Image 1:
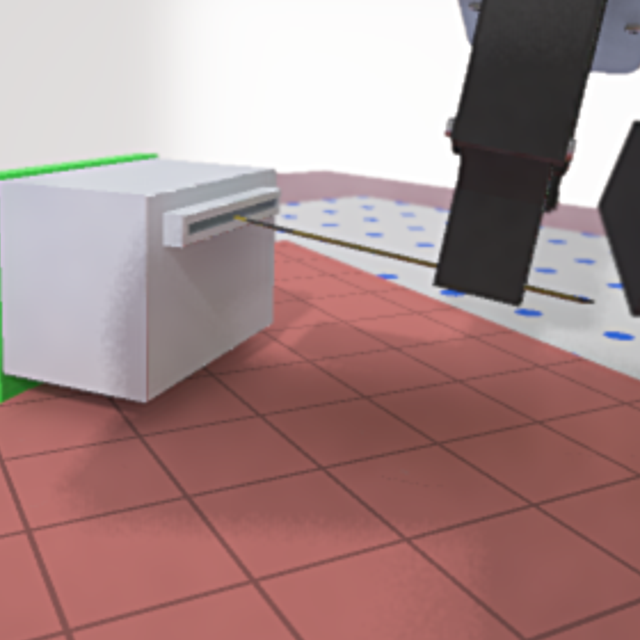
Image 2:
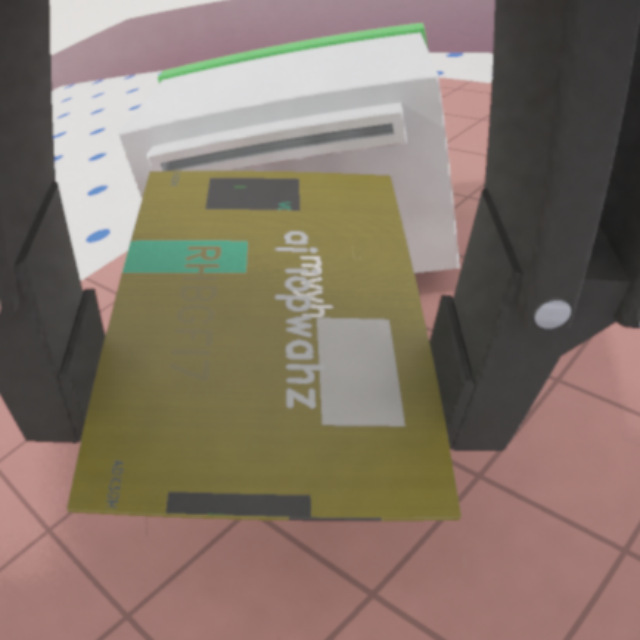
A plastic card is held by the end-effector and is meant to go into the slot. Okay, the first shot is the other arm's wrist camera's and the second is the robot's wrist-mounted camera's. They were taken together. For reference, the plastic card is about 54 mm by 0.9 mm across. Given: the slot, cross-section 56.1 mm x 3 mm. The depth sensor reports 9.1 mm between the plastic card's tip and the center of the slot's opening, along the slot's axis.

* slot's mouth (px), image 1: [237, 214]
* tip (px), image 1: [266, 226]
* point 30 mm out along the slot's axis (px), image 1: [337, 224]
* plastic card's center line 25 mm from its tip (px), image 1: [352, 246]
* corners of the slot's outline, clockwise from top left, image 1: [188, 224], [277, 197], [277, 206], [188, 235]
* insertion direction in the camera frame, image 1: [-0.91, -0.10, 0.39]
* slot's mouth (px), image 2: [273, 147]
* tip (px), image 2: [270, 172]
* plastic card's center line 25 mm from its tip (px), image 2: [269, 238]
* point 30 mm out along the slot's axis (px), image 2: [257, 204]
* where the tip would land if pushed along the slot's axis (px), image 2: [274, 156]
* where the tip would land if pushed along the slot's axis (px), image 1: [237, 223]

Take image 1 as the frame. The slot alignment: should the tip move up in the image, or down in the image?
up

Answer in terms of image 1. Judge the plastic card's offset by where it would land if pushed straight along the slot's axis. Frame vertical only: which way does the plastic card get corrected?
Toward the top

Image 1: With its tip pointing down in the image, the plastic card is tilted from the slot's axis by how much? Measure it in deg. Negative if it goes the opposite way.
-7

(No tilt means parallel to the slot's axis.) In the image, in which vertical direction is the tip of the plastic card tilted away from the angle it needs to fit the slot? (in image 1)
Up

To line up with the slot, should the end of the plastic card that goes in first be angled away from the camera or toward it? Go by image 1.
away

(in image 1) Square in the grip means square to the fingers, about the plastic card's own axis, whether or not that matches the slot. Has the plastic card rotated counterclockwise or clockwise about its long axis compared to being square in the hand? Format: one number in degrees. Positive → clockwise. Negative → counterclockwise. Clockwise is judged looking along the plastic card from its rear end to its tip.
0

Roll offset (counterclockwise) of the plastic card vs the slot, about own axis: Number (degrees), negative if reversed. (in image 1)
-14

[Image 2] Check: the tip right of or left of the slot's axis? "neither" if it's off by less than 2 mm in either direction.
neither

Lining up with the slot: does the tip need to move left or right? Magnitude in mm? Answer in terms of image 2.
0.8 mm left
